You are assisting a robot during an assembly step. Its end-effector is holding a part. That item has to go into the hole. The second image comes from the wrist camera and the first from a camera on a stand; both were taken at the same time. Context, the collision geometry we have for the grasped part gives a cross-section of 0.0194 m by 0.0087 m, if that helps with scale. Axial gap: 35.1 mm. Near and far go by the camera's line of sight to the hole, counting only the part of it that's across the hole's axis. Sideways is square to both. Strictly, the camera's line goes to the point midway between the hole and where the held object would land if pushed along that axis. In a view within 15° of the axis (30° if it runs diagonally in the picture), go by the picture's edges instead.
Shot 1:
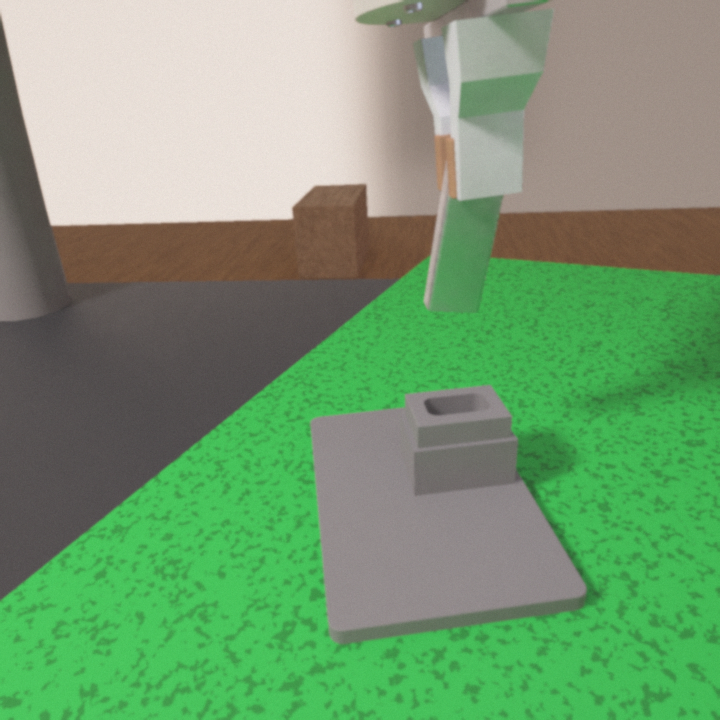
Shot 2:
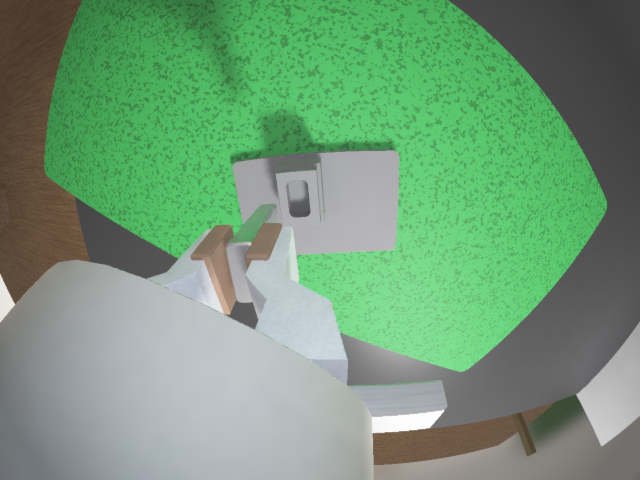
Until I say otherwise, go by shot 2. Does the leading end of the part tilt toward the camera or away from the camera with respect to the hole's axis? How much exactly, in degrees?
Away, 9°

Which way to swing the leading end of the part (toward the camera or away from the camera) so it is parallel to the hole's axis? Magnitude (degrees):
Toward, 9°

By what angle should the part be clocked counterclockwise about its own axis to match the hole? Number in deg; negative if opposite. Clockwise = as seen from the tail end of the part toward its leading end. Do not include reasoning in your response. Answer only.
1

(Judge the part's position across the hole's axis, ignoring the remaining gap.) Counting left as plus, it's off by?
8.8 mm

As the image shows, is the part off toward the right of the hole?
No

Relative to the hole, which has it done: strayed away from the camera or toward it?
away
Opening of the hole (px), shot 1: (456, 404)
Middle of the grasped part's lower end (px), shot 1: (450, 307)
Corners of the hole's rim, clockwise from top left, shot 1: (421, 399), (481, 392), (492, 409), (429, 416)
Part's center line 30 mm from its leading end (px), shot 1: (465, 228)
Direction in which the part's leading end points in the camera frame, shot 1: [-0.09, 0.86, 0.50]
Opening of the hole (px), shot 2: (298, 199)
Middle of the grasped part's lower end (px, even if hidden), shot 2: (269, 223)
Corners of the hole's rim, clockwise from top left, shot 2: (285, 181), (307, 179), (311, 216), (290, 217)
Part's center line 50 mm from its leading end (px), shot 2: (247, 266)
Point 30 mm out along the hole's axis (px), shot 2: (291, 217)
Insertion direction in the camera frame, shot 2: [0.02, -0.49, 0.87]
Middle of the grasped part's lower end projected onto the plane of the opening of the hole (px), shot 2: (282, 200)
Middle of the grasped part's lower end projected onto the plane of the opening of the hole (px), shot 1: (449, 391)

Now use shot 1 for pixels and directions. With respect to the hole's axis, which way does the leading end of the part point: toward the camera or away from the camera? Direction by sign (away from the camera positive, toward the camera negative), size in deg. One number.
3

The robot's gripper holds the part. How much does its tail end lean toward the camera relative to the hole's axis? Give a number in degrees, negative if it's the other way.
3
